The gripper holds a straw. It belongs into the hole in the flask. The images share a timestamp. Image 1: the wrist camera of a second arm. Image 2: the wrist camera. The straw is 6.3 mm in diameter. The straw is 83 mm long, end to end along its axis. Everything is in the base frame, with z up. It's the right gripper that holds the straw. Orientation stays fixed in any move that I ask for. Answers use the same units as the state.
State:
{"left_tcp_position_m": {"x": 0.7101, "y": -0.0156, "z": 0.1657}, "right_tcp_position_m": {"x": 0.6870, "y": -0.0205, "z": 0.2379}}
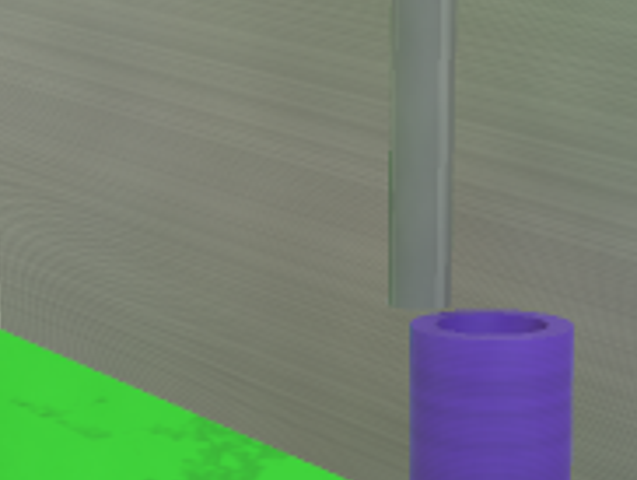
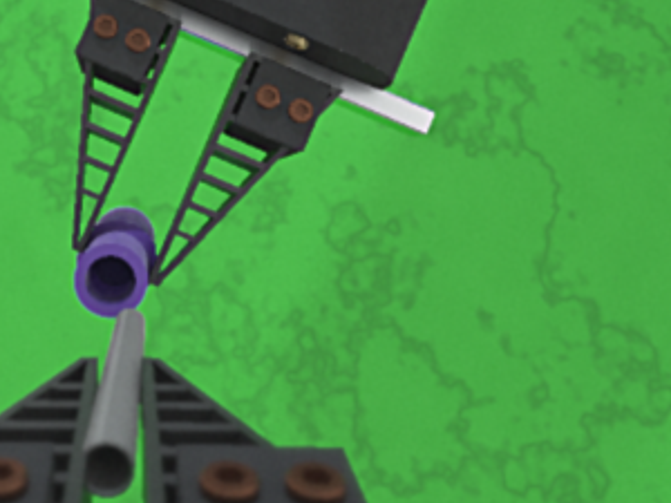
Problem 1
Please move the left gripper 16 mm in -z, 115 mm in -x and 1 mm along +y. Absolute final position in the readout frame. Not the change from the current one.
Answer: {"x": 0.5951, "y": -0.0146, "z": 0.1497}
